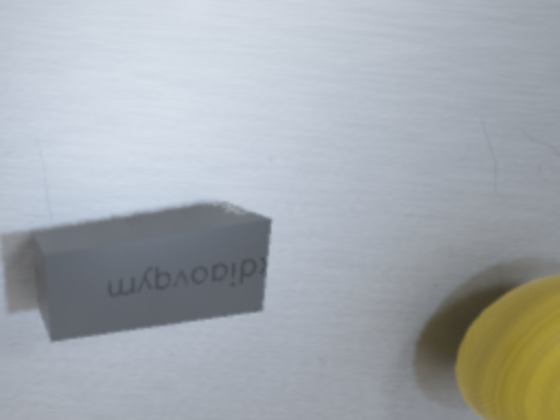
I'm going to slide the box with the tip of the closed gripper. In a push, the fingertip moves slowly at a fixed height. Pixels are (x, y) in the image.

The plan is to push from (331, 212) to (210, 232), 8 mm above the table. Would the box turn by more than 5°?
No.
